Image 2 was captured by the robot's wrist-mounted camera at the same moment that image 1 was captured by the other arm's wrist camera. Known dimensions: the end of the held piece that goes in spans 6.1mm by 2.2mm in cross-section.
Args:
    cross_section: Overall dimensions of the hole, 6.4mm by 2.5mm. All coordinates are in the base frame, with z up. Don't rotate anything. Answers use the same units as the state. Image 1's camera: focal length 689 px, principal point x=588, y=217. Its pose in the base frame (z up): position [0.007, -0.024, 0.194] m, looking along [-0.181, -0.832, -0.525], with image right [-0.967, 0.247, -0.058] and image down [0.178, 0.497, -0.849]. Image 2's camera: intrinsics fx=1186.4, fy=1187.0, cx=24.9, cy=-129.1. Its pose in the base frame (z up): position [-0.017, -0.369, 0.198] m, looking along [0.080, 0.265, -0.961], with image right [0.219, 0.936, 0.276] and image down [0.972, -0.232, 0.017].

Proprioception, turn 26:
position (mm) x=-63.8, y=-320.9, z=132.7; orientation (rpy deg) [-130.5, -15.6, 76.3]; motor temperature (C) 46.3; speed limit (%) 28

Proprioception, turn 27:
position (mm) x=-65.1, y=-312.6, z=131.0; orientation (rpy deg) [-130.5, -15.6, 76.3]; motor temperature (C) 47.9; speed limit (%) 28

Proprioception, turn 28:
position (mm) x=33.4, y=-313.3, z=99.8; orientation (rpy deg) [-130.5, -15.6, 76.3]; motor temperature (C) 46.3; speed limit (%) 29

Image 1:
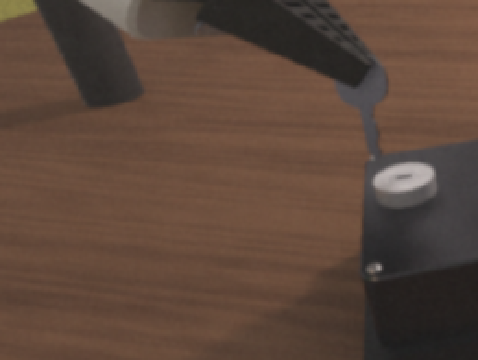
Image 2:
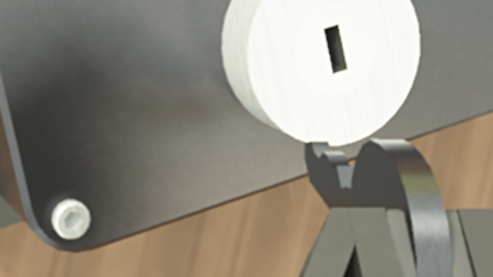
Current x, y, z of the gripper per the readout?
x=33.4, y=-313.3, z=99.8
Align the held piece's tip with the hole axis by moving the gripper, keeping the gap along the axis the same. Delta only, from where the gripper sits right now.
x=-9.4, y=9.2, z=0.0
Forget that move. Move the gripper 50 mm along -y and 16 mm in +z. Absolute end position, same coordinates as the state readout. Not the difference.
x=33.4, y=-363.3, z=115.8
